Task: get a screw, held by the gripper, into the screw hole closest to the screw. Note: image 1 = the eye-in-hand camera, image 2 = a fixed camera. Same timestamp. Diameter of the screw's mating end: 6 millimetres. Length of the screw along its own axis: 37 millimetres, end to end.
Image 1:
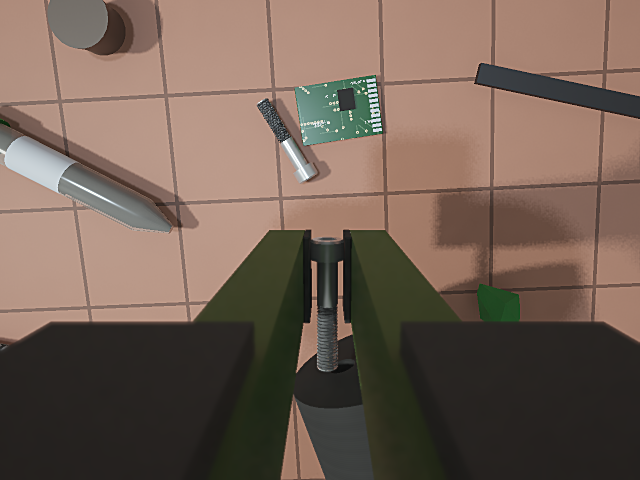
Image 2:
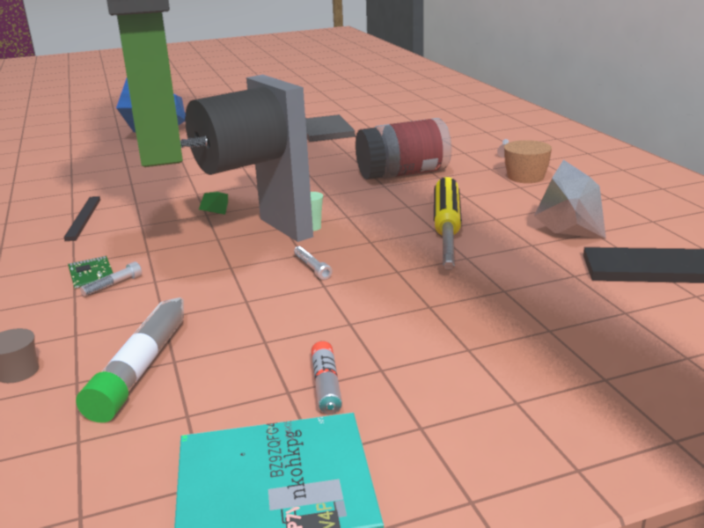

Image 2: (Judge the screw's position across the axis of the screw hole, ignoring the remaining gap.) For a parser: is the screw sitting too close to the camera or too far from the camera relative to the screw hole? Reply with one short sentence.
It is too close to the camera.
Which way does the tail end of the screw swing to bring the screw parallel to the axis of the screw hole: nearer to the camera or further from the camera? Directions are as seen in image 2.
nearer
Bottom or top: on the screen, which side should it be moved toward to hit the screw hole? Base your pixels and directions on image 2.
bottom
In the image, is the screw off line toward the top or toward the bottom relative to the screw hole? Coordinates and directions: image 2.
Toward the top
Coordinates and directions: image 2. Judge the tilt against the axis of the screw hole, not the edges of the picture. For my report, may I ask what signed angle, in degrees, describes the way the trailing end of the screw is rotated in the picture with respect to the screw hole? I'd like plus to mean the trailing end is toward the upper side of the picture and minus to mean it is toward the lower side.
+6°
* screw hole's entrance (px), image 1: [342, 365]
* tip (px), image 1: [327, 367]
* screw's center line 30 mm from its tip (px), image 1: [327, 263]
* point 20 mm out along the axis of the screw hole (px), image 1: [319, 302]
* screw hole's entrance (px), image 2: [207, 142]
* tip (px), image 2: [206, 140]
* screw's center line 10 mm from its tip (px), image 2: [189, 142]
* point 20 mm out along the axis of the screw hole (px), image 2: [175, 149]
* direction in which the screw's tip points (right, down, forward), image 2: [0.96, -0.15, 0.24]
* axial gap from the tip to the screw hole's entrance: 2.0 mm
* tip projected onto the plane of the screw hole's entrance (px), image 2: [209, 140]
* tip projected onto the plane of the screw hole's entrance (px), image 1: [329, 373]
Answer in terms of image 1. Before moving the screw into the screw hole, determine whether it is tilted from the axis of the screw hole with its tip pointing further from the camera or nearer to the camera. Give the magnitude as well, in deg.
further, 3°
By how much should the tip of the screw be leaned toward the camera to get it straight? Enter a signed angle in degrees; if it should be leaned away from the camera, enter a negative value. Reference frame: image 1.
3°
